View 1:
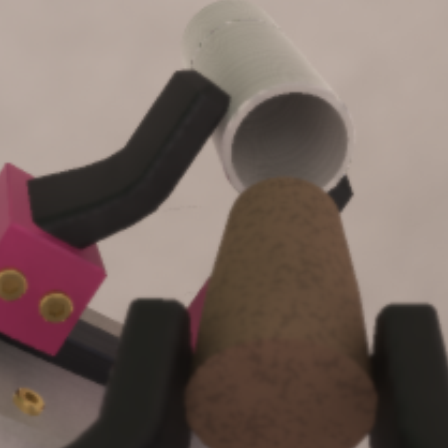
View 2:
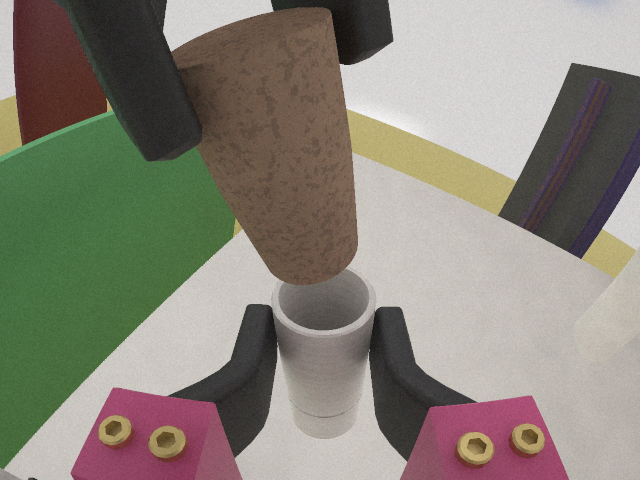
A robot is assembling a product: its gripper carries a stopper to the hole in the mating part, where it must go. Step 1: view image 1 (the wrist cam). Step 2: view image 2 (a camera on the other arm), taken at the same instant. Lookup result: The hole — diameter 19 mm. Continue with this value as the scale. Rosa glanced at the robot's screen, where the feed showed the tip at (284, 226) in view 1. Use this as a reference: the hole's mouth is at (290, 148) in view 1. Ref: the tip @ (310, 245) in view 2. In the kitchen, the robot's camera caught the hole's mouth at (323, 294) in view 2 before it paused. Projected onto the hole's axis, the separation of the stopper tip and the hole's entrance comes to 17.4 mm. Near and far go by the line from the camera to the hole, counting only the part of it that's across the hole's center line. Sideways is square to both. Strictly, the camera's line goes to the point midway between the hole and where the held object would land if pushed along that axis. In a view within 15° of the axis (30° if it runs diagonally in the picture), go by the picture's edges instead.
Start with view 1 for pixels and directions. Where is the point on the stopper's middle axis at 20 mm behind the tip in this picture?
(282, 318)

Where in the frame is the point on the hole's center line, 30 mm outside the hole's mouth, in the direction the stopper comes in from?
(350, 250)

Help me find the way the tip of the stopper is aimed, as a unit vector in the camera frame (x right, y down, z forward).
[0.03, -0.49, 0.87]

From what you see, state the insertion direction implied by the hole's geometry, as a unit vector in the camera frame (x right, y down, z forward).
[-0.22, -0.46, 0.86]

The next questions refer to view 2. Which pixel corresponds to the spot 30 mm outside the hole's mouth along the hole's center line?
(322, 160)

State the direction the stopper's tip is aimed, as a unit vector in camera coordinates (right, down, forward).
[0.20, 0.67, 0.72]

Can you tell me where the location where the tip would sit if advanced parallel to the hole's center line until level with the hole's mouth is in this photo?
(313, 315)

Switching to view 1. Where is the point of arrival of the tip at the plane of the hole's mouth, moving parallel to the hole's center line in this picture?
(258, 170)

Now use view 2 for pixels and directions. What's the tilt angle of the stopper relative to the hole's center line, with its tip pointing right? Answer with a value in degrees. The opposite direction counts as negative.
+11

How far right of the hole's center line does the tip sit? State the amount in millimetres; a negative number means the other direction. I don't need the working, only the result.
-2.2

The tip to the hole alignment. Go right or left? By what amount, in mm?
2.2 mm right

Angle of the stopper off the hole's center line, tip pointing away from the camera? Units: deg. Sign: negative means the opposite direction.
+10

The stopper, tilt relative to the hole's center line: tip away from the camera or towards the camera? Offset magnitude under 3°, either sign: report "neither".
Away

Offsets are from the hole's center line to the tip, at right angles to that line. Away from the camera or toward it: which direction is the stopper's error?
Toward the camera.

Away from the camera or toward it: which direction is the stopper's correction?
Away from the camera.

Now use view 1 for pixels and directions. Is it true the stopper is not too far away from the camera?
No

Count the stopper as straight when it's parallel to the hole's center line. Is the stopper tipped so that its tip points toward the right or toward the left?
Its tip points toward the right.

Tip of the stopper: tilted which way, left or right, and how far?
13° to the right
